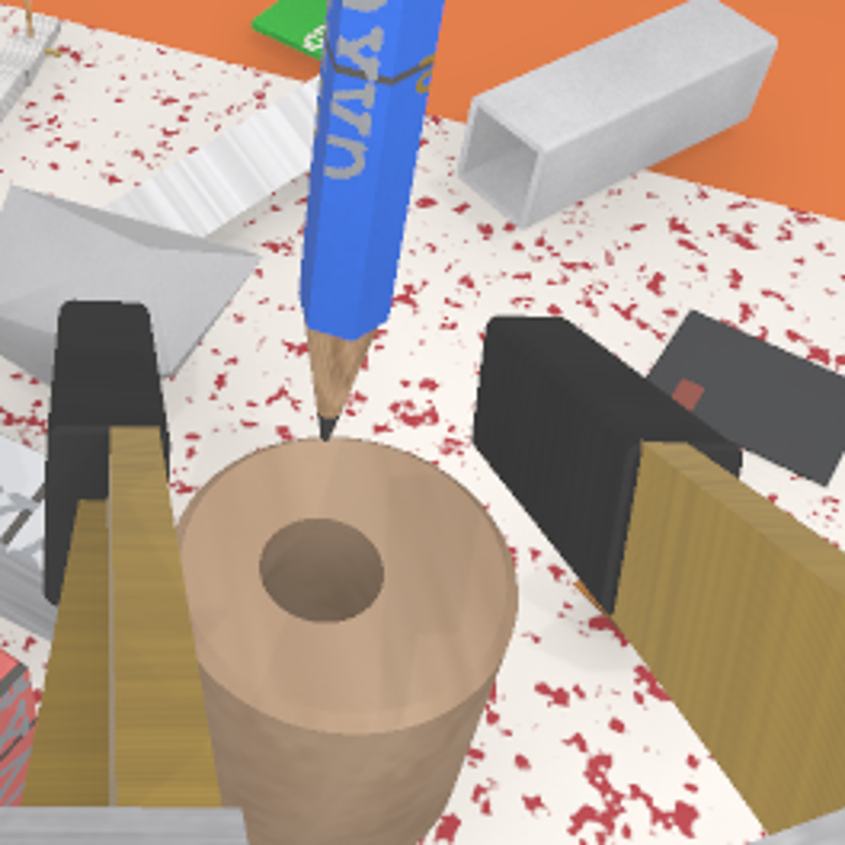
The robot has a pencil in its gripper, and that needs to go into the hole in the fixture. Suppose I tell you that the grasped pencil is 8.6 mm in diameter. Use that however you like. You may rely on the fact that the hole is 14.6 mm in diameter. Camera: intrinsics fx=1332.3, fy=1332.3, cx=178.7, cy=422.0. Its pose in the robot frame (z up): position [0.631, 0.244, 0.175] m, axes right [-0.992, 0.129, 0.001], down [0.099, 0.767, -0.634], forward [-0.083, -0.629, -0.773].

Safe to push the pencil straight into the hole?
Yes. It's lined up and straight, so push it straight in.

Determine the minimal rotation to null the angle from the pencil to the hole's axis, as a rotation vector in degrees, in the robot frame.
[0, 0, 0]

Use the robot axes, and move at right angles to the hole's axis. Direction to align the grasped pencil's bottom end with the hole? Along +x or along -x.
-x
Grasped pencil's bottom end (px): [325, 438]
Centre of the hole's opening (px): [321, 568]
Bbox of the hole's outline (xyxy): [259, 518, 383, 622]
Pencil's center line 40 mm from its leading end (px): [368, 119]
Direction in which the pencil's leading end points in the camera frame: [0.00, 0.63, 0.77]
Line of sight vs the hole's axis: 34°
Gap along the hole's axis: 26.2 mm
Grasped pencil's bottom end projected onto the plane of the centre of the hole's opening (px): [305, 579]
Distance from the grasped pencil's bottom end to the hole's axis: 2.4 mm
